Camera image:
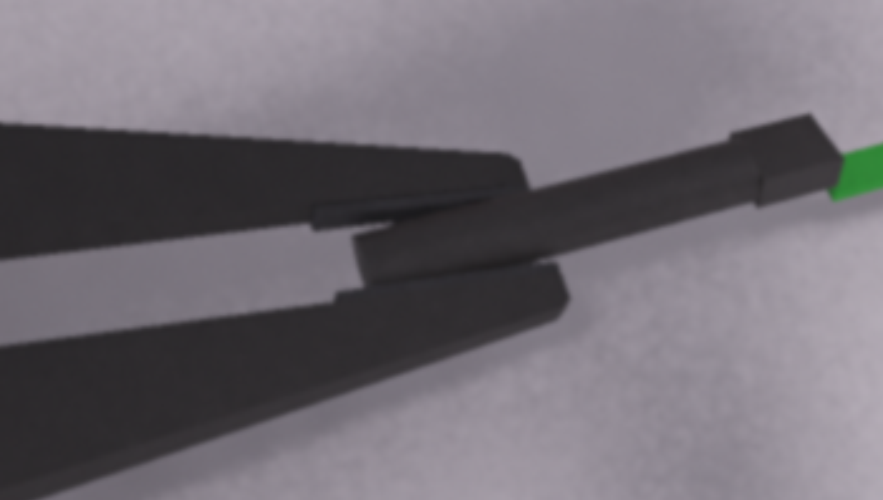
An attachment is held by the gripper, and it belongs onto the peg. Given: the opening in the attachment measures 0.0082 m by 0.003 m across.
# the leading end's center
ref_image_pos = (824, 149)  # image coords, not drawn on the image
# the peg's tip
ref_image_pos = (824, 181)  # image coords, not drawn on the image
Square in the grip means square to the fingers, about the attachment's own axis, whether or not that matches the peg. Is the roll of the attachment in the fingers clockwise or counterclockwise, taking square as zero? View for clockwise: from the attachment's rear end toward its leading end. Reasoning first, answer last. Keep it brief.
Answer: Across its leading end, its midline runs from (807, 125) to (842, 173)
Square in the fingers, that would run from (808, 121) to (841, 178)
So it's rolled about 11° counterclockwise
Answer: Counterclockwise
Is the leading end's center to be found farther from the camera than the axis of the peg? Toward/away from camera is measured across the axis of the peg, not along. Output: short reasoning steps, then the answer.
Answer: Leading end at (824, 149), peg at (824, 181)
Gap along the axis ≈ 1.0 mm
Pushed straight on, it lands at (830, 147)
Its miss has a component of 14.4 px closer to the camera
Scale that way ≈ 1.97 px/mm
Offset = 14.4 / 1.97 = 7.3 mm
Answer: No
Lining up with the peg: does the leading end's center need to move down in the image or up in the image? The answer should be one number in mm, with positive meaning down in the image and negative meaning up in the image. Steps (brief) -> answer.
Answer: Leading end at (824, 149), peg at (824, 181)
Gap along the axis ≈ 1.0 mm
Pushed straight on, it lands at (830, 147)
Its miss has a component of 31.0 px up in the image
Scale that way ≈ 6.06 px/mm
Offset = 31.0 / 6.06 = 5.1 mm
Answer: 5.1
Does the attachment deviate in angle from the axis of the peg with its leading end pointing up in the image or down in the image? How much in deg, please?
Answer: 0°
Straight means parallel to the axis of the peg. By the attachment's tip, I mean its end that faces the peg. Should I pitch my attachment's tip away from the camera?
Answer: No.
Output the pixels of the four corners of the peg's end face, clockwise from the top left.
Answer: (816, 160), (834, 194), (832, 202), (815, 168)
